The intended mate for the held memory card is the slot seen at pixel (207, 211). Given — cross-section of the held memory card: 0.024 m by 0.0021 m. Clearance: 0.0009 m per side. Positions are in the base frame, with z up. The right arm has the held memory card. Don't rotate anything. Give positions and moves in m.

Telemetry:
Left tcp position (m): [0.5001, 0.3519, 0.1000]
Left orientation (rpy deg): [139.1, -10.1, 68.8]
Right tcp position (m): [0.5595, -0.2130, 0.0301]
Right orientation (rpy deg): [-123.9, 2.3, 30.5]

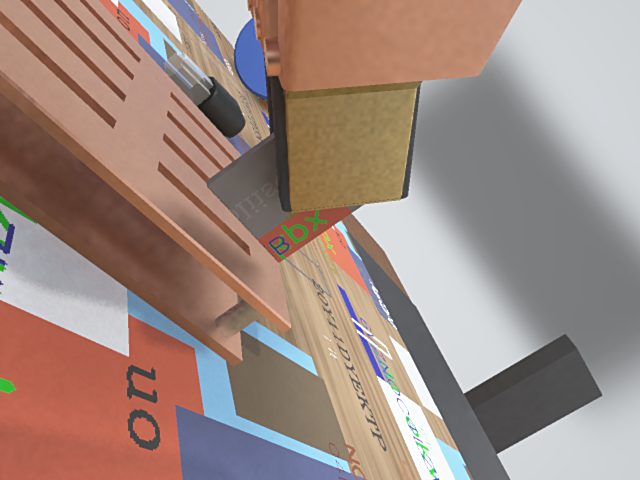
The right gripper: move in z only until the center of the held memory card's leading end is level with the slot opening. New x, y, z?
[0.5595, -0.2130, 0.0268]

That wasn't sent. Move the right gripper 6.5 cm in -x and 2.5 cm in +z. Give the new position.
[0.4945, -0.2130, 0.0551]
